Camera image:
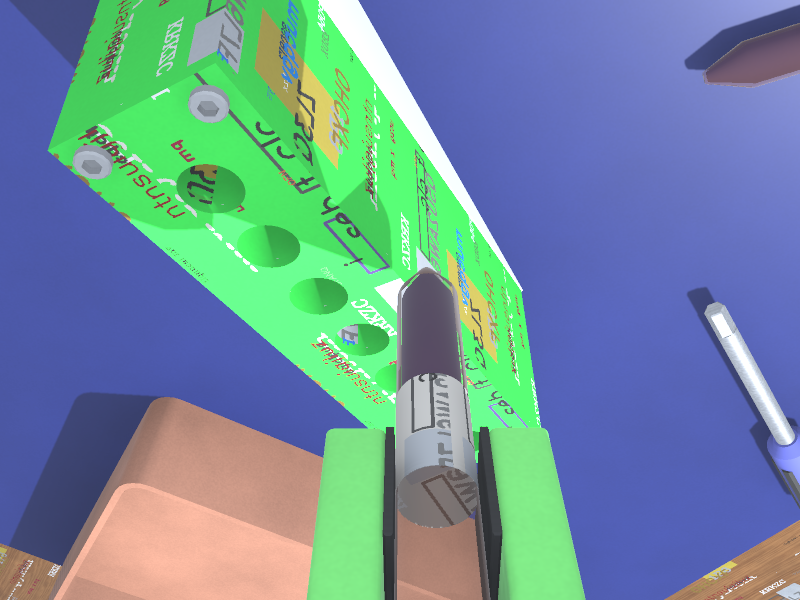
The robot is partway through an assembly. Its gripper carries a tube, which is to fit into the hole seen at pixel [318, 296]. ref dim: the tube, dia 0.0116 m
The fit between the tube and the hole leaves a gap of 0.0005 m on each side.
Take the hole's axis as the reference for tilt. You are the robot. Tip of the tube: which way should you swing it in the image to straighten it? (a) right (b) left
b

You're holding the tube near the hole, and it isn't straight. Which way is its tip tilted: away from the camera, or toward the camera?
away

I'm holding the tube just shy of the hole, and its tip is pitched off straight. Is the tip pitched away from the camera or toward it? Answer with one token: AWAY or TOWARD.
AWAY

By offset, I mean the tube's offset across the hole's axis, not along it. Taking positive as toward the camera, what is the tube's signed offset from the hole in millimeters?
+11.5 mm

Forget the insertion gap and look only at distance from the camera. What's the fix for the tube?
Move it away from the camera.

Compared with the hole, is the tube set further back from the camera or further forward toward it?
Further forward

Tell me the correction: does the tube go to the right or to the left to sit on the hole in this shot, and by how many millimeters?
To the left, 22.3 millimeters
